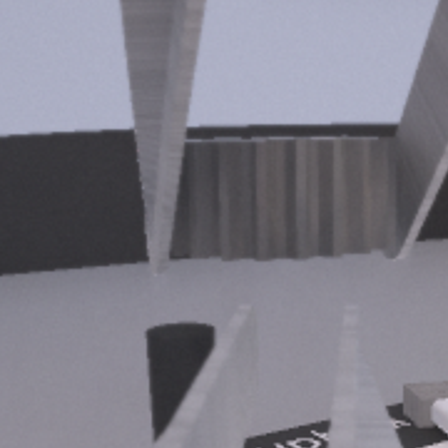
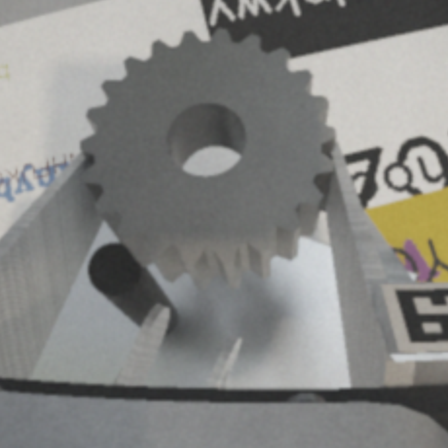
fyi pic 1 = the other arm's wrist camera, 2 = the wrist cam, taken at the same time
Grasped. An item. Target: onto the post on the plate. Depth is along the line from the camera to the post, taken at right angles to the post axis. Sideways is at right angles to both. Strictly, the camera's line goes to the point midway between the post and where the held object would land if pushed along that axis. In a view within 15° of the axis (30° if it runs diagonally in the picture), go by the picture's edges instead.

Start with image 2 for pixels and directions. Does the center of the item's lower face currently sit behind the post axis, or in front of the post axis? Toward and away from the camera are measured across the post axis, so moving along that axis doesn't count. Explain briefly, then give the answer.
Image 2: leading end at [215, 178], post at [114, 268]
Image 1: leading end at [276, 243], post at [180, 330]
Let g be the gap along the axis, d the offset away from image 2's camera, and s the offset to the right in image 2
s ≈ 31.0 mm
In image 2 it looks 0.2 mm out along the axis: 0.31 g + 0.91 d - 0.26 s = 0.2
In image 1 it looks 17.9 mm out along the axis: 0.98 g + 0.17 d + 0.13 s = 17.9
Solving: g = 13.4 mm, d = 4.5 mm
Answer: behind

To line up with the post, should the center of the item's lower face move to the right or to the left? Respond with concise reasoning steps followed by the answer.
Leading end at [215, 178], post at [114, 268]
Gap along the axis ≈ 13.3 mm
Pushed straight on, it lands at [219, 197]
Its miss has a component of 125.6 px to the right
Scale that way ≈ 4.05 px/mm
Offset = 125.6 / 4.05 = 31.0 mm
Answer: left

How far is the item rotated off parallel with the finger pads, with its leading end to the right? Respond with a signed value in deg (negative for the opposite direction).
0

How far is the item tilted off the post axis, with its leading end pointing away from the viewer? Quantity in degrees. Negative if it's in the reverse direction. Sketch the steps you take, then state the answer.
If it were straight, the item would be seen about 21° from end-on
It's seen about 21° from end-on
Its rear end leans 21 - 21 = 0°
Answer: 0

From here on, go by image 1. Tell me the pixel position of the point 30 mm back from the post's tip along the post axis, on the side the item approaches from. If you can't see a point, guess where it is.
[174, 175]

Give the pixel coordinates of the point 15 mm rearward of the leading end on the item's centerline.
[275, 175]

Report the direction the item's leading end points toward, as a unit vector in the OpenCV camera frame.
[0.00, 0.98, 0.22]

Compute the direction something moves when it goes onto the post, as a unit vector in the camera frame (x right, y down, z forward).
[0.00, 0.98, 0.22]

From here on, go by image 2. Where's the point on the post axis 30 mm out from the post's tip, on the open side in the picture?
[84, 234]

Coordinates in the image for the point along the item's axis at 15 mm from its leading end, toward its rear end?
[209, 153]

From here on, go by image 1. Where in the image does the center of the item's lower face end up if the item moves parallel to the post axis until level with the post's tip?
[278, 303]

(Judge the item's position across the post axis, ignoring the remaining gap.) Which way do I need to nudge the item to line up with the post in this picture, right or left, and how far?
Left, 20.6 mm

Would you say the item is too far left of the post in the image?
No
